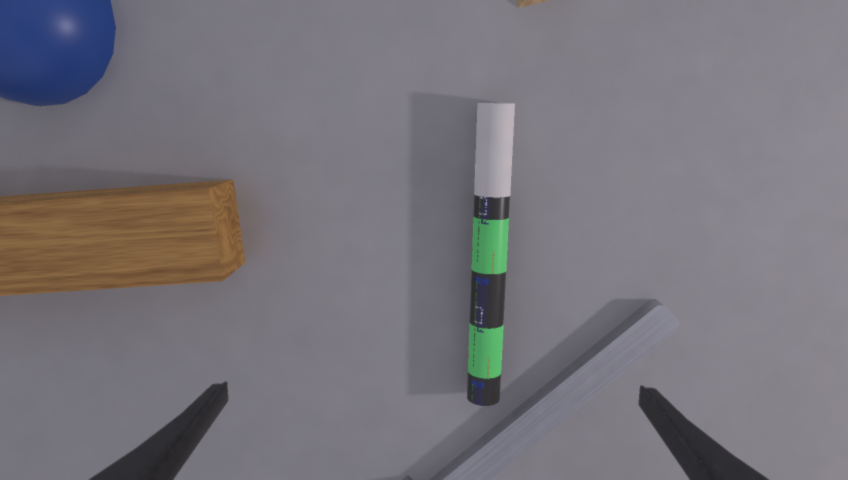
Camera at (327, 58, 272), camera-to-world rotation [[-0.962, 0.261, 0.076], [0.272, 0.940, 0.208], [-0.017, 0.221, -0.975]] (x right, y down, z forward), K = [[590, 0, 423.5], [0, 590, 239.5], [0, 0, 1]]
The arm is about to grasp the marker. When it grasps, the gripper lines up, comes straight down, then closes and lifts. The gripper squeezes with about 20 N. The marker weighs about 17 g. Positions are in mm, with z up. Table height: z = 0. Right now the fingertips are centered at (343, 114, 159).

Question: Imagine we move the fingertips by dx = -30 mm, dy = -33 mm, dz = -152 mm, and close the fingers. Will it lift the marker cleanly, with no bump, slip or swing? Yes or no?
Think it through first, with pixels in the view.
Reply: Open fingertips: (382, 149) and (576, 149)
Their height above the table: 7 mm
Way in: clear.
The fingers overlap it by 10 mm from their tips.
Width at the pads: 16 mm
Once gripped, the pads press on it head-on.
Weight: about 17 g
Center of mass: (489, 258), 50 mm horizontally from the middle of where it's gripped
The pads can hold that.
Answer: Yes

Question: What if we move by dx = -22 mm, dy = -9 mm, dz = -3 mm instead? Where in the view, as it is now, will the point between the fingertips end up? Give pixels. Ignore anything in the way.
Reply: (524, 322)

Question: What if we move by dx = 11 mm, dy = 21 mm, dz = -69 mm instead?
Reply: (417, 358)

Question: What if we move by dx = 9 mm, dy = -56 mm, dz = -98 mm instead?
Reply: (364, 127)

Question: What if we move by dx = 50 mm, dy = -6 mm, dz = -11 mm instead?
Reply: (216, 401)

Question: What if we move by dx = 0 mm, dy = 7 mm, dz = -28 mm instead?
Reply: (440, 367)
